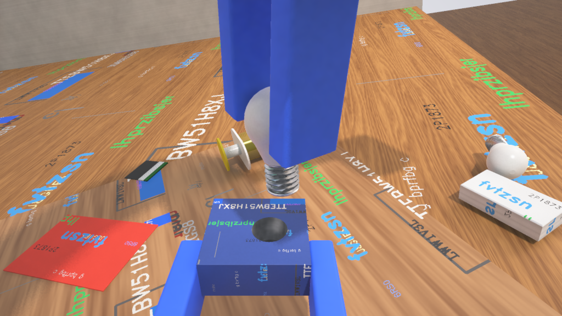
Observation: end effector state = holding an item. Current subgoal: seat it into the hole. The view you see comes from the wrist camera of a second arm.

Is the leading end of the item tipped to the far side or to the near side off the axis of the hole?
Near side

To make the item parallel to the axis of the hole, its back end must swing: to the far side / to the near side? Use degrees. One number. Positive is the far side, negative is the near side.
-6.1

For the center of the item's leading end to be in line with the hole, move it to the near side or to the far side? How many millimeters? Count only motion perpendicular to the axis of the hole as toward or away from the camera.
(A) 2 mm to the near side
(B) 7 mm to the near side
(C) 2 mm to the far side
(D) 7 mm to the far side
A

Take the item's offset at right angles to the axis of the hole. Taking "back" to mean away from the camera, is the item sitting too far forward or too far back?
too far back
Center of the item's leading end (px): (283, 188)
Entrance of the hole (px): (269, 229)
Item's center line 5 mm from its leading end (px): (282, 176)
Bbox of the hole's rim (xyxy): [251, 217, 287, 241]
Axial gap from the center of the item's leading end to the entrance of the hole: 17 mm
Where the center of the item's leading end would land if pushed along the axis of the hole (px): (282, 225)
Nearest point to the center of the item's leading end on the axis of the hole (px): (268, 192)
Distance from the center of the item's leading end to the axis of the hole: 5 mm
